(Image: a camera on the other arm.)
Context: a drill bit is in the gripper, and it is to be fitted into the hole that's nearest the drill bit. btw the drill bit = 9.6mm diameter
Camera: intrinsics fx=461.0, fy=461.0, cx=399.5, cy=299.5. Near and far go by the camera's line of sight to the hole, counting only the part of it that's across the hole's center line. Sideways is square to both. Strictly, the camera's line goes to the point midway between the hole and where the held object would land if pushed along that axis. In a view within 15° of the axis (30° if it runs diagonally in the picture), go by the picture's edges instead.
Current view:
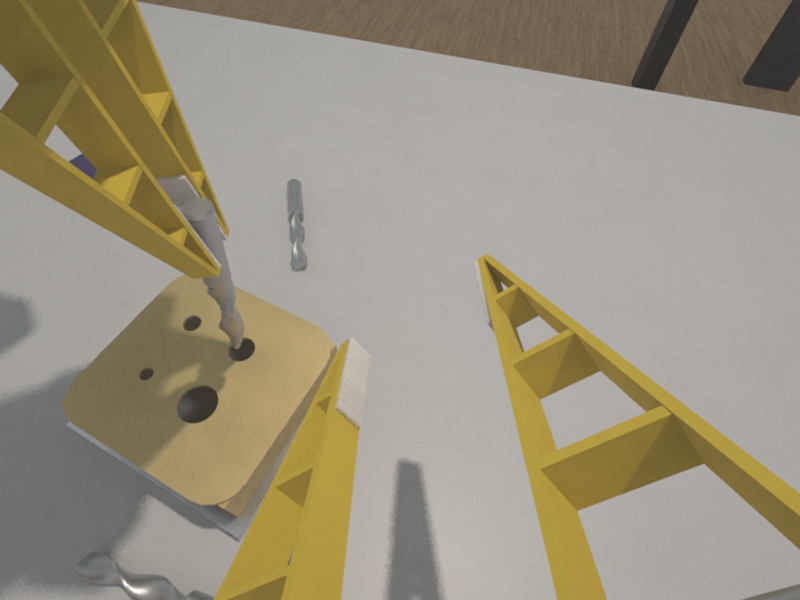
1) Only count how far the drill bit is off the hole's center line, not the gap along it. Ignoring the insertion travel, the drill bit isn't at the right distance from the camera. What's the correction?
Bring it closer to the camera.
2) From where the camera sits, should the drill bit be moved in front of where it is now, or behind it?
in front
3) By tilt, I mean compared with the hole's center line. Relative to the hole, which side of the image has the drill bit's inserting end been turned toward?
Left
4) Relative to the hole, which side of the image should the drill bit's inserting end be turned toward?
Right
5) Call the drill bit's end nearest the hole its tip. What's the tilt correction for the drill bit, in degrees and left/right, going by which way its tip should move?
7° right
